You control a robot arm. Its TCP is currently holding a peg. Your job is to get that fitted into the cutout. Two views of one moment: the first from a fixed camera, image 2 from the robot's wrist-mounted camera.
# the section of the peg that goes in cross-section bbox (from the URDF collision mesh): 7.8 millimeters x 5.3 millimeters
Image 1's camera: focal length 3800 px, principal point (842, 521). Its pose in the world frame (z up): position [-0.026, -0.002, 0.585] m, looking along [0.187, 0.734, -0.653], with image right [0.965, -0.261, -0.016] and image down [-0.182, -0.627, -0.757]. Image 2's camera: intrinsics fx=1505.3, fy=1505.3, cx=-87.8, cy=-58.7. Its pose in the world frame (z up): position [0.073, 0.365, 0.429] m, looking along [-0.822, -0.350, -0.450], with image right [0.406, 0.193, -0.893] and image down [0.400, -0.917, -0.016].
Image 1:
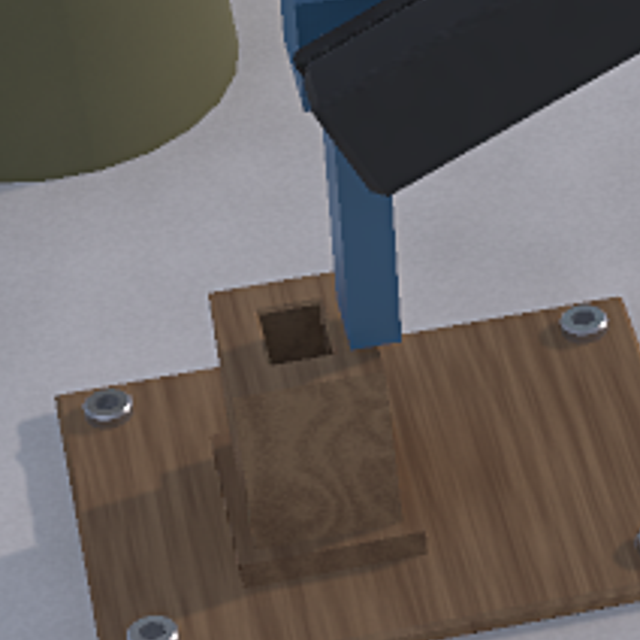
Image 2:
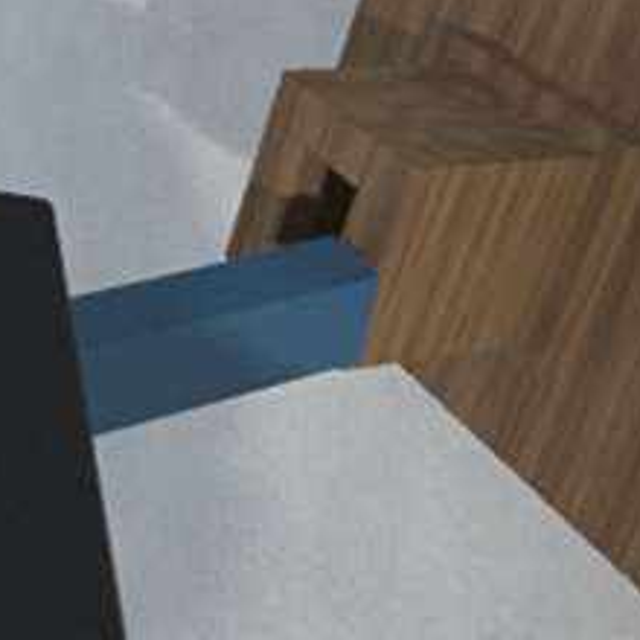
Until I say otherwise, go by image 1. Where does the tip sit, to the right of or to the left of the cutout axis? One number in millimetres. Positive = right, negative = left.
7.6

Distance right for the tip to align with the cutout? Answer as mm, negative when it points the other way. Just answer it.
-7.6

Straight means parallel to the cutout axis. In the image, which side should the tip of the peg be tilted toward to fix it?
Right

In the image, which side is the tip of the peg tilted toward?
Left

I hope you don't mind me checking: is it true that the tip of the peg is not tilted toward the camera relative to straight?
Yes

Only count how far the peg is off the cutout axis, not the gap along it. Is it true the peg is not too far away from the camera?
Yes
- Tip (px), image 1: (369, 319)
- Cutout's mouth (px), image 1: (295, 331)
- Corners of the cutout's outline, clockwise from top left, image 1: (257, 311), (319, 300), (333, 351), (270, 362)
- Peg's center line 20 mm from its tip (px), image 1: (358, 171)
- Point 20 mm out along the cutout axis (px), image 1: (272, 170)
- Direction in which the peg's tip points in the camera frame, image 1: [-0.04, 0.68, 0.73]
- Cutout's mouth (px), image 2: (310, 216)
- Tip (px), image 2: (346, 298)
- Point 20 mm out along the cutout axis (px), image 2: (97, 234)
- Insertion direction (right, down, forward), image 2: [0.89, 0.02, 0.45]
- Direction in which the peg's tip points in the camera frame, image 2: [0.90, -0.10, 0.43]
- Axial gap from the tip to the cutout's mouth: 1.6 mm
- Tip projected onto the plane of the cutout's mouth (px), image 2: (363, 296)
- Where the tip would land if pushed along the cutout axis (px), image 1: (370, 332)

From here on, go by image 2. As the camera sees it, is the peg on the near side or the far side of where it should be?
the near side

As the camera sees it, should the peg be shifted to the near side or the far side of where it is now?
the far side
